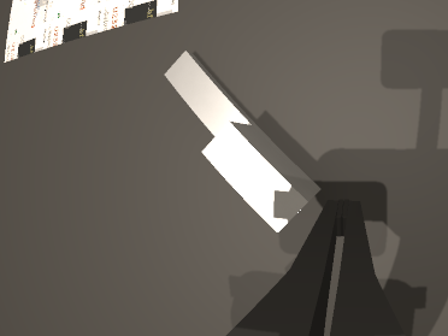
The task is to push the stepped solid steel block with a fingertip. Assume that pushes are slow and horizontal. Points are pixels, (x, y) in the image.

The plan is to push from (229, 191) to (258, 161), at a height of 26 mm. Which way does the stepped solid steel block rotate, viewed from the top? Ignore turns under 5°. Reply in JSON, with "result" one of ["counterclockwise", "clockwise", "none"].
{"result": "counterclockwise"}
